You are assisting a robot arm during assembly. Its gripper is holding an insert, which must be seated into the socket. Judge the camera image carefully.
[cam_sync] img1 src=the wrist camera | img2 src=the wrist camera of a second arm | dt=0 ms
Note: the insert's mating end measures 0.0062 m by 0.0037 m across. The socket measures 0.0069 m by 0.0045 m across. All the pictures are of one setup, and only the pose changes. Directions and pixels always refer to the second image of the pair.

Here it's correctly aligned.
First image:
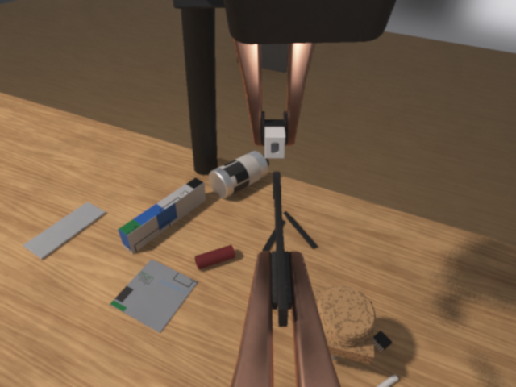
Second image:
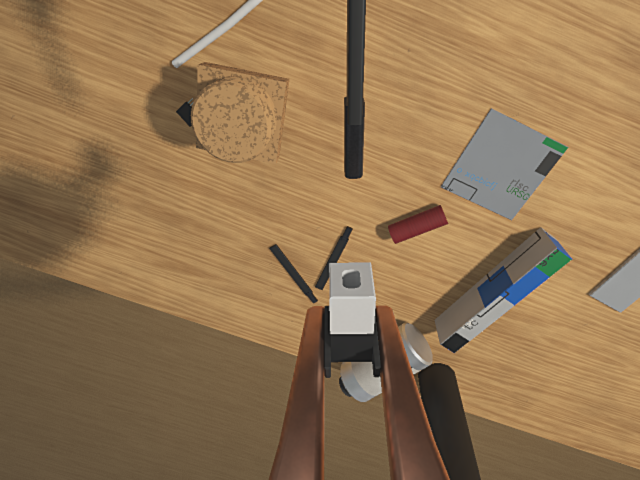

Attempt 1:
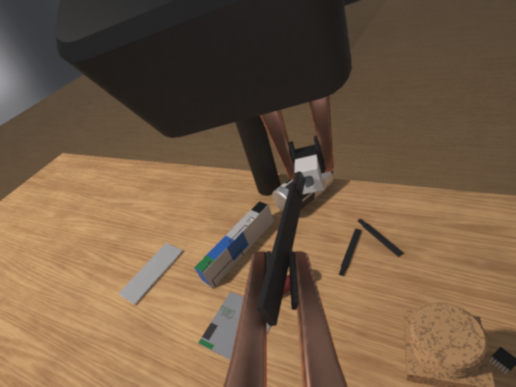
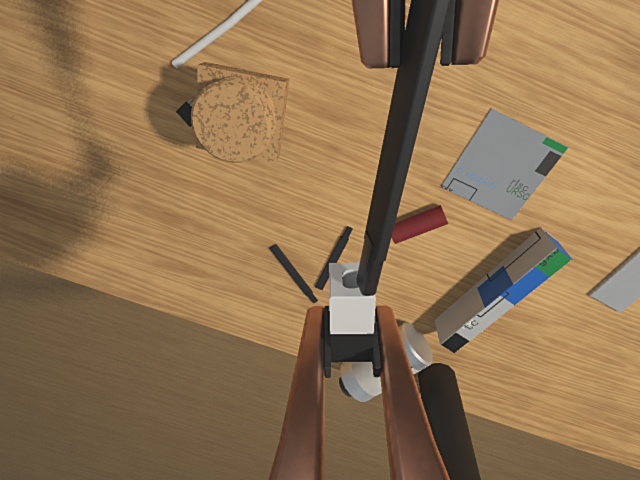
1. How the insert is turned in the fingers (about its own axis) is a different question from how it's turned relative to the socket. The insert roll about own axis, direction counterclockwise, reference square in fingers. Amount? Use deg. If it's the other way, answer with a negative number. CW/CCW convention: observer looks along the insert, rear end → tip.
30

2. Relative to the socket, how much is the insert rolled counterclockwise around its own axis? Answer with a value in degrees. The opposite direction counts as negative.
13

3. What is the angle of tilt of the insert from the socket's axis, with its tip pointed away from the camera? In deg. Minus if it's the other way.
1

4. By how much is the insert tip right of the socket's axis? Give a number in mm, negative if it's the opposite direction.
3.6

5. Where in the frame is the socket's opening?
(351, 278)

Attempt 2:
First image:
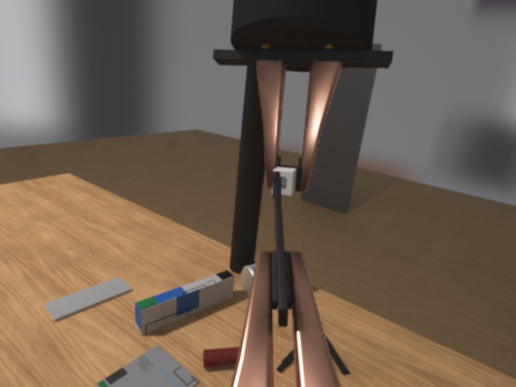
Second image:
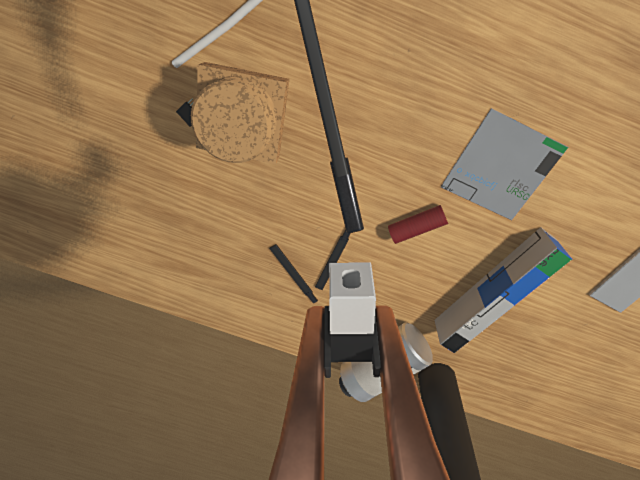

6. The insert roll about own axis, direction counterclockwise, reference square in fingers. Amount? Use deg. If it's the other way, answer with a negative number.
0

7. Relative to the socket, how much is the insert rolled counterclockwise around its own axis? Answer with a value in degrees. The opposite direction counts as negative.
1

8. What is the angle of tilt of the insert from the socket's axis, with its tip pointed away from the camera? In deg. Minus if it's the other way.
-23

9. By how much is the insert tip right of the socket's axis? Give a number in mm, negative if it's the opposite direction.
0.6

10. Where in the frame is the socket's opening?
(351, 278)
